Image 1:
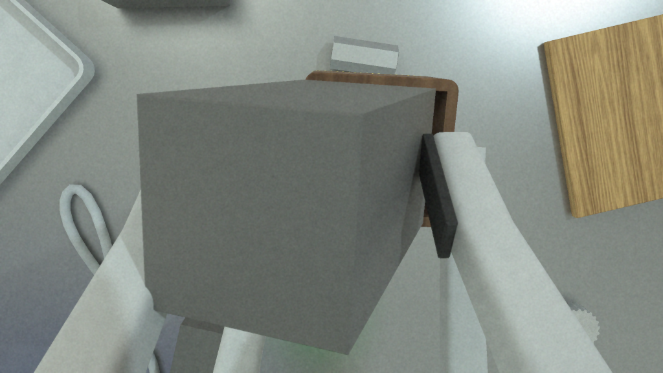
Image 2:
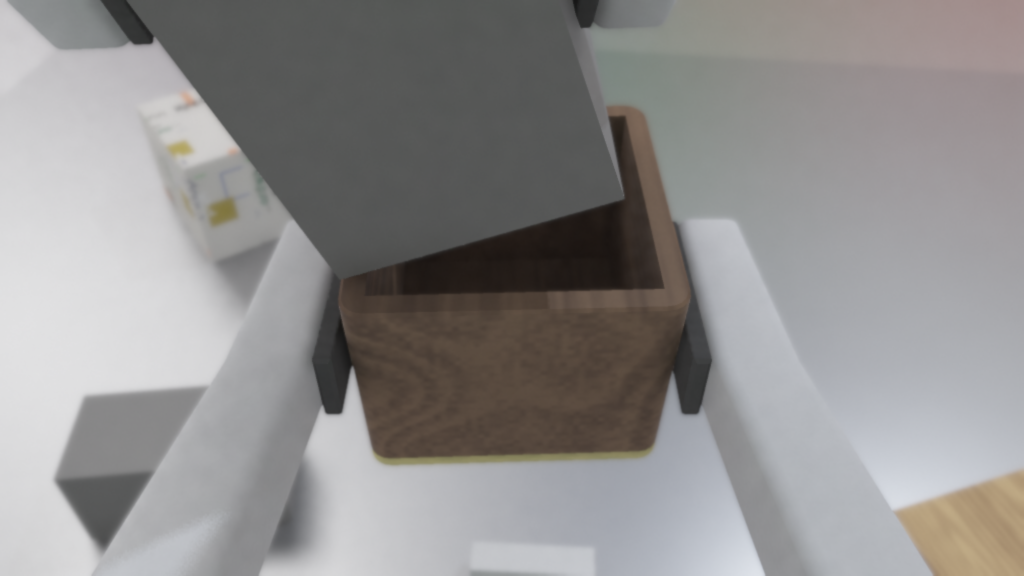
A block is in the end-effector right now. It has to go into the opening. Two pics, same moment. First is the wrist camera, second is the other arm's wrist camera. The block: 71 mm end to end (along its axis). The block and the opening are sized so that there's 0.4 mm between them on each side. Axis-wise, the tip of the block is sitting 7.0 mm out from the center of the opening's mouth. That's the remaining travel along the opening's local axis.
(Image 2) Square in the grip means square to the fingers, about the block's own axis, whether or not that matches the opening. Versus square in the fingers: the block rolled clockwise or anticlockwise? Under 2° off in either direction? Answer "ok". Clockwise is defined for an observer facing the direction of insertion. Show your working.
Across its tip, its midline runs from [354, 186] to [606, 107]
Square in the fingers, that would run from [353, 191] to [605, 102]
So it's rolled about 4° clockwise
=> clockwise
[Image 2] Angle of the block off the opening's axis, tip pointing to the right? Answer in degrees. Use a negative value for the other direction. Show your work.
Tip at [475, 148]
20 mm back along its center line: [413, 21]
If it were straight, that would be at [470, 9]
The difference has a component of 57.6 px to the left
At about 8.55 px/mm, that's 57.6 / 8.55 = 6.7 mm
Its rear end leans asin(6.7 / 20) = 20° that way, so its tip points to the right
=> +20
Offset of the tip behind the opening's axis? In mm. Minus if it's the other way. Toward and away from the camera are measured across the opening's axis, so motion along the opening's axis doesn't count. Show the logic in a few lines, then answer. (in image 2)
Tip at [475, 148], opening at [510, 195]
Gap along the axis ≈ 7.0 mm
Pushed straight in, it lands at [477, 188]
Its miss has a component of 7.1 px away from the viewer
Scale that way ≈ 4.59 px/mm
Offset = 7.1 / 4.59 = 1.5 mm
=> +1.5
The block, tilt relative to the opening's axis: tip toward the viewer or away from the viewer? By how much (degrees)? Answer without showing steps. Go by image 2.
away, 1°
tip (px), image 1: [363, 150]
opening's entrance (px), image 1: [377, 152]
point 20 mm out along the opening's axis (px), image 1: [385, 166]
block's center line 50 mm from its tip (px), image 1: [293, 192]
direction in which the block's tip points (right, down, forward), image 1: [0.32, -0.22, 0.92]
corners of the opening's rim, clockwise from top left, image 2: [386, 119], [625, 115], [664, 289], [364, 296]
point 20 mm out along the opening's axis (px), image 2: [510, 68]
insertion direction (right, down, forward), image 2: [0.00, 0.69, 0.73]
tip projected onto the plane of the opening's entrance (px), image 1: [361, 146]
